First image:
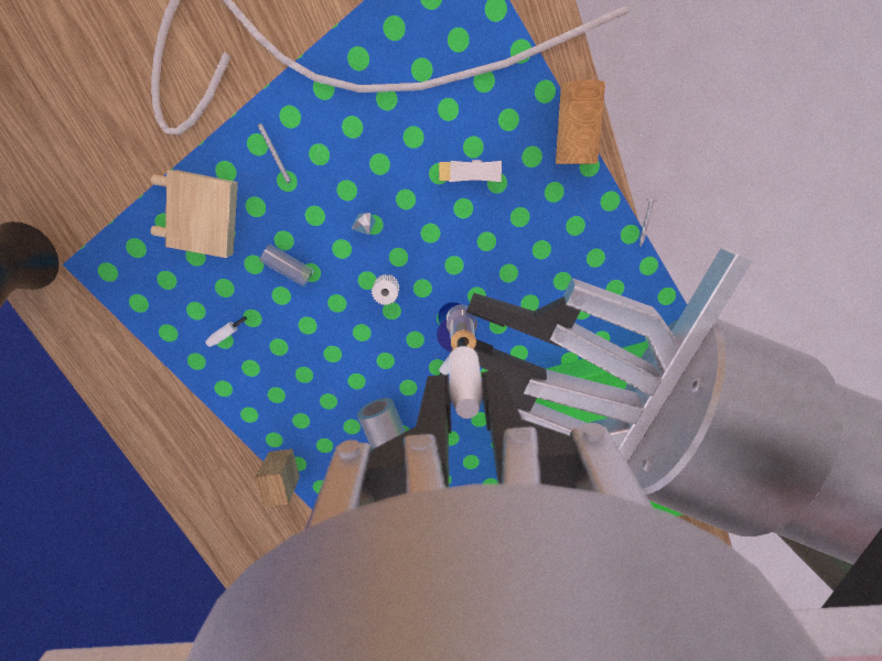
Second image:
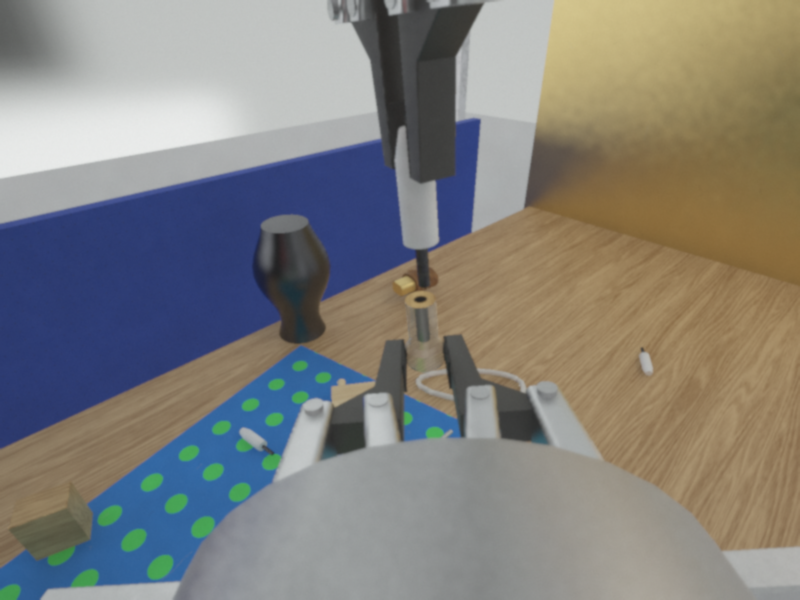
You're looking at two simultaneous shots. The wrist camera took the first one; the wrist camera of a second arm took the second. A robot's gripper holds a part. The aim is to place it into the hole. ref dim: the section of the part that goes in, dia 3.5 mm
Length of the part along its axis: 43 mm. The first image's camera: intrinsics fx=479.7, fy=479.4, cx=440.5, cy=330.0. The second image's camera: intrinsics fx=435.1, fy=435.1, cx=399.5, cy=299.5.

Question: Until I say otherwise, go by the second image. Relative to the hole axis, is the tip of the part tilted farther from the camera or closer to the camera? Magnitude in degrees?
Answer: 0°
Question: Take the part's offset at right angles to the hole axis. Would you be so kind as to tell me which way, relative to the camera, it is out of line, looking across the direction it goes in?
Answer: Away from the camera
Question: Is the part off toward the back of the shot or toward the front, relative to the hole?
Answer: Toward the back
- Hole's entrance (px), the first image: (463, 341)
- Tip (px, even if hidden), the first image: (462, 341)
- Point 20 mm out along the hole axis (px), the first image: (465, 368)
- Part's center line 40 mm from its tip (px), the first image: (466, 402)
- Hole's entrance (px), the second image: (420, 299)
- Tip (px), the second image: (424, 286)
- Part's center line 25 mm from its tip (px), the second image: (417, 201)
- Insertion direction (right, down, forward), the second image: [0.10, 0.84, 0.53]
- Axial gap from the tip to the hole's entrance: 4 mm
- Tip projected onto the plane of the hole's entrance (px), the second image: (425, 296)
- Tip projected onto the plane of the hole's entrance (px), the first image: (461, 337)
